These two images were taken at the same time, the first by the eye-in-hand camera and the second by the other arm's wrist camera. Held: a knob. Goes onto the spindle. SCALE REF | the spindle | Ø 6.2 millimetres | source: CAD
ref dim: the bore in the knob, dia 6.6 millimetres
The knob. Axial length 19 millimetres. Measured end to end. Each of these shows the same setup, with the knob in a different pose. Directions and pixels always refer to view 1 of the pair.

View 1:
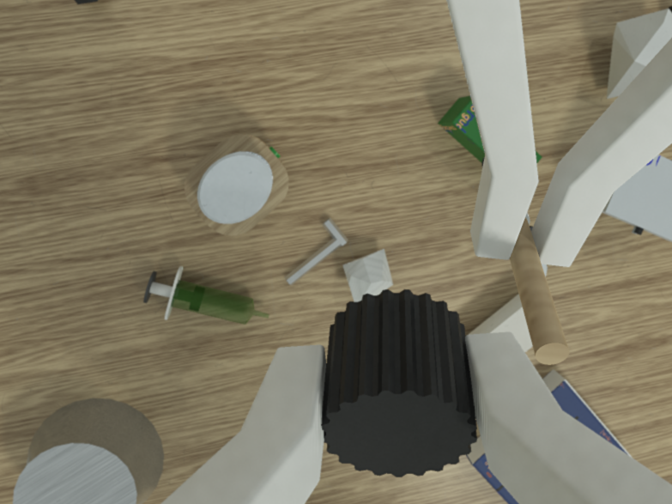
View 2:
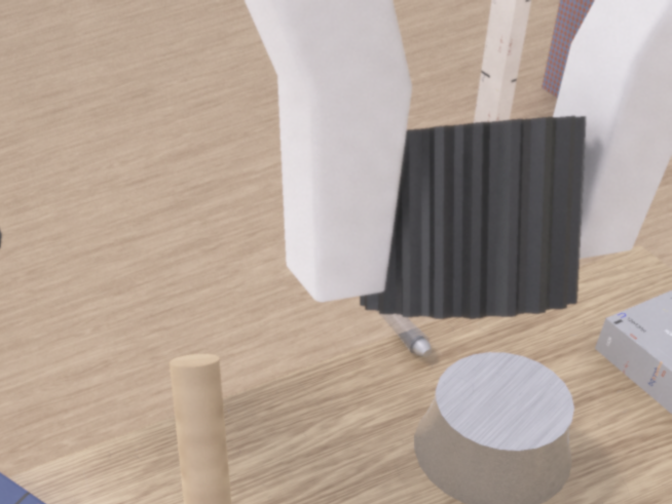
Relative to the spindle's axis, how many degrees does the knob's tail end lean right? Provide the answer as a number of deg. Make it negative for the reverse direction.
-2
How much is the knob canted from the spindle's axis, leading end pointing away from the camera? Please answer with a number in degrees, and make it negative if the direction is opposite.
-1
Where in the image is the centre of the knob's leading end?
[397, 336]

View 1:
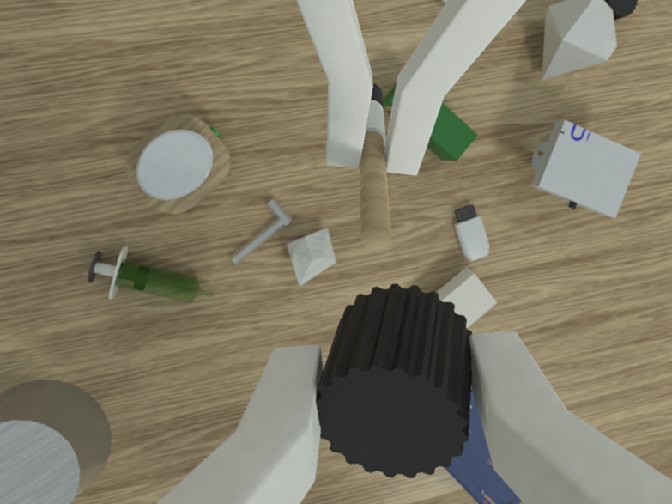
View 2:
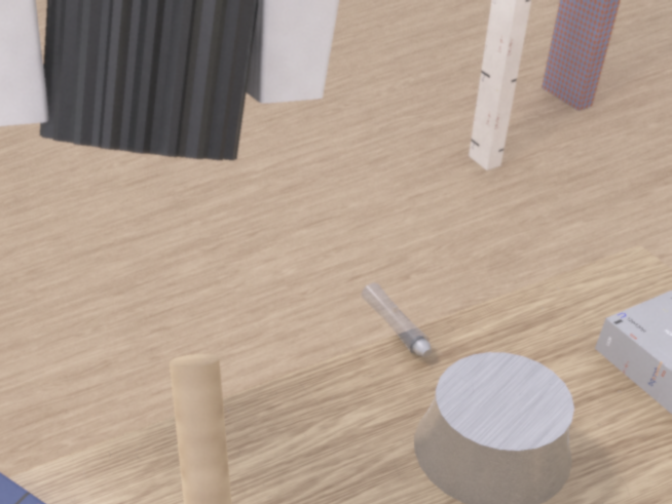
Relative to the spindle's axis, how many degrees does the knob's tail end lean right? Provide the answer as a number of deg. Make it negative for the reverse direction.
-11
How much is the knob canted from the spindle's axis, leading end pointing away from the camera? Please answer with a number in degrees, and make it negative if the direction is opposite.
7
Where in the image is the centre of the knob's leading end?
[405, 338]
